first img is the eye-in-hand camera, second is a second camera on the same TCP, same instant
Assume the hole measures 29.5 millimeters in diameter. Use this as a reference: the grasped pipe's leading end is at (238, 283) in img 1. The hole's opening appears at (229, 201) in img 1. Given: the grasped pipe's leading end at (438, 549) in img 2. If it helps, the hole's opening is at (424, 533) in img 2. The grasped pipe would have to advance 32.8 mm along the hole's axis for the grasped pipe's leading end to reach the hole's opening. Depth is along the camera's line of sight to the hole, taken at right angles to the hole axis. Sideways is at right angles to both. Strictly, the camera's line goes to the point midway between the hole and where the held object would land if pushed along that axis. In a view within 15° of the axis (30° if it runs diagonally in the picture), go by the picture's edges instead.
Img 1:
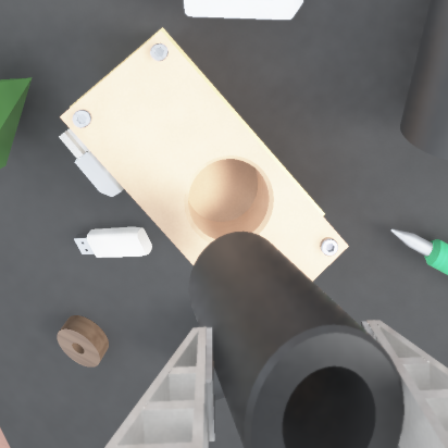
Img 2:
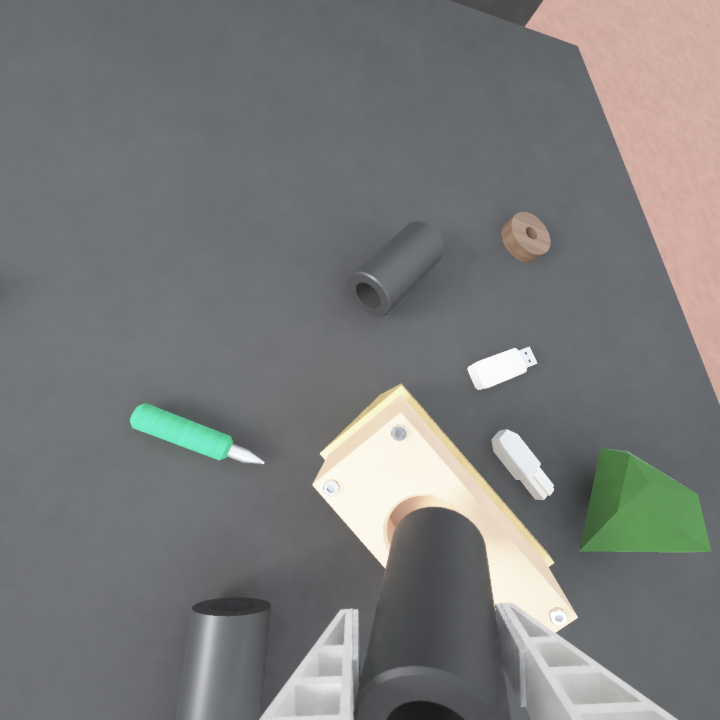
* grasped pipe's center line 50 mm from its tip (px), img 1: (318, 402)
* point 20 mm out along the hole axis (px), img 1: (238, 220)
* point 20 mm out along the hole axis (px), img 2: (427, 564)
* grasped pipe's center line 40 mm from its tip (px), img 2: (433, 667)
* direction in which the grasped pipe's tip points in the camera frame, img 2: [0.21, -0.17, 0.96]
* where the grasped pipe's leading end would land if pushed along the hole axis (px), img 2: (430, 501)
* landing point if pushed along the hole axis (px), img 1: (223, 238)

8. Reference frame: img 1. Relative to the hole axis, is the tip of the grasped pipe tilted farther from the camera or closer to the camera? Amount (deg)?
farther, 1°

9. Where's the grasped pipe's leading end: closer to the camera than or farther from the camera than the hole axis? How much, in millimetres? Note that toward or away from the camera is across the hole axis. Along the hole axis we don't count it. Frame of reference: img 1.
farther, 11.5 mm
